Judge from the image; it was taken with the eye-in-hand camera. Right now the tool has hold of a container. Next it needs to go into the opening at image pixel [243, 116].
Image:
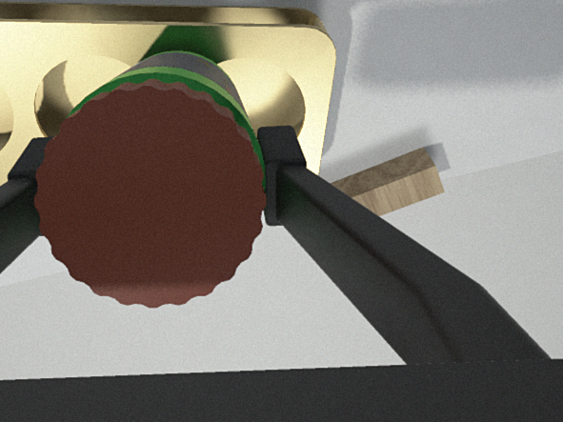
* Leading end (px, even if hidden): [177, 115]
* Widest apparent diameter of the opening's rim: 125 px
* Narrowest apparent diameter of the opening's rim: 109 px
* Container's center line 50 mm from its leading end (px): [168, 145]
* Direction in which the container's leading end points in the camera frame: [0.02, -0.21, 0.98]
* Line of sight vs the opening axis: 29°
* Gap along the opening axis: 11.4 mm
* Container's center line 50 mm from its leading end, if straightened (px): [172, 197]
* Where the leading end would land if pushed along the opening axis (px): [178, 101]
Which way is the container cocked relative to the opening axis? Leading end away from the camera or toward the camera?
Away
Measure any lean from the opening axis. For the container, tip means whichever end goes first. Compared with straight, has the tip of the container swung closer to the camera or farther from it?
farther
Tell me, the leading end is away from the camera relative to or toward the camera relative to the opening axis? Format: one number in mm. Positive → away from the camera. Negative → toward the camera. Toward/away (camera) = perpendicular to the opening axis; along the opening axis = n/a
-7.6
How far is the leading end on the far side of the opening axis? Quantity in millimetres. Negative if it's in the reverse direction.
-7.6
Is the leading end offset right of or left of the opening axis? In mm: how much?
Left, 24.5 mm
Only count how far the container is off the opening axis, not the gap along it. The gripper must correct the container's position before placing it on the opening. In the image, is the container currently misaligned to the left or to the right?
To the left
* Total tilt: 19°
